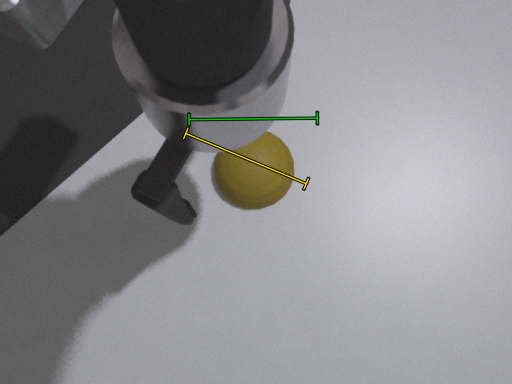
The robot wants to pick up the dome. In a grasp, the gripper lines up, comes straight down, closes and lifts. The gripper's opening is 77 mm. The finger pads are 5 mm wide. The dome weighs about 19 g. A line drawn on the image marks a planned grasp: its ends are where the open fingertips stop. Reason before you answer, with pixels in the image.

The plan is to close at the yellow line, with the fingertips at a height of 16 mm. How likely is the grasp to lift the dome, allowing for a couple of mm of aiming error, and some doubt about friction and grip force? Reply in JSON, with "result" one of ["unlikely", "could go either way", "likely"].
Open fingertips: (185, 133) and (306, 183)
Way in: clear.
The fingers overlap it by 9 mm from their tips.
They meet a corner or a slope.
That's too steep for friction to hold.
Answer: {"result": "unlikely"}
